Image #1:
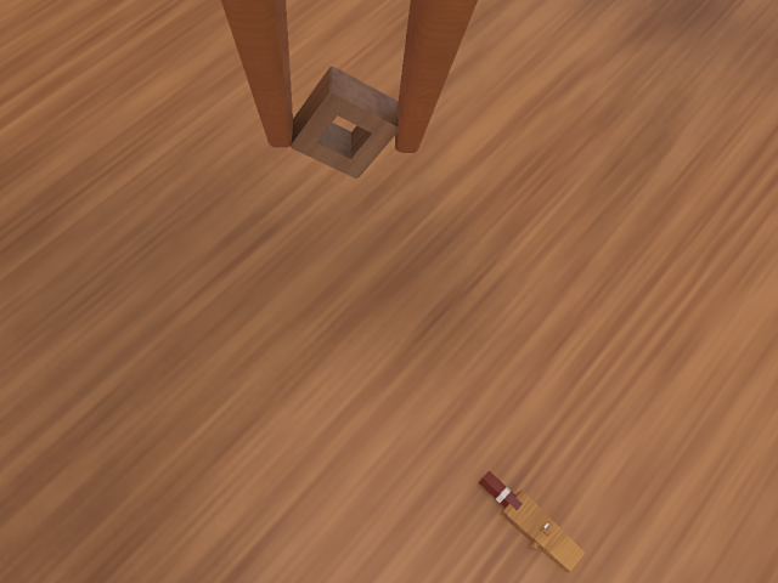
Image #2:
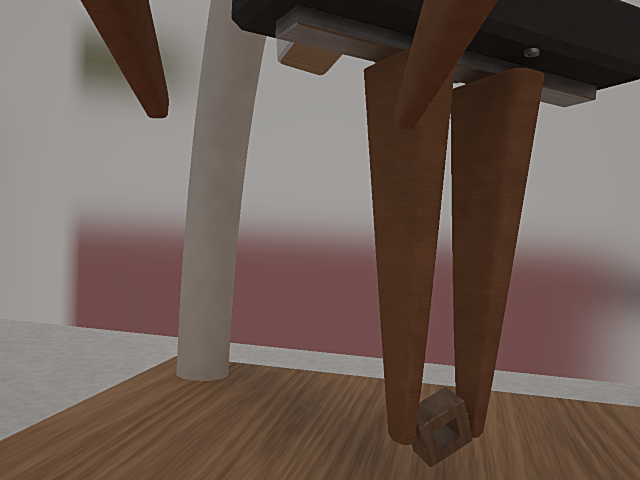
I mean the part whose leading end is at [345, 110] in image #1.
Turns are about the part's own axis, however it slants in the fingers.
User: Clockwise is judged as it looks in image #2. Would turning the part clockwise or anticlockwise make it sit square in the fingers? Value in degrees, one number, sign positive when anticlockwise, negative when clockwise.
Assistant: -30
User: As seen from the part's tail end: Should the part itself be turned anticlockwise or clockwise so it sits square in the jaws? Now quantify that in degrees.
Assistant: anticlockwise, 30°
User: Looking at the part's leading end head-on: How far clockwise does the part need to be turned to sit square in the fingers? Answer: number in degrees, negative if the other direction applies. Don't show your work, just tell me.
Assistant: 30
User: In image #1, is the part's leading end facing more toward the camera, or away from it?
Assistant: away
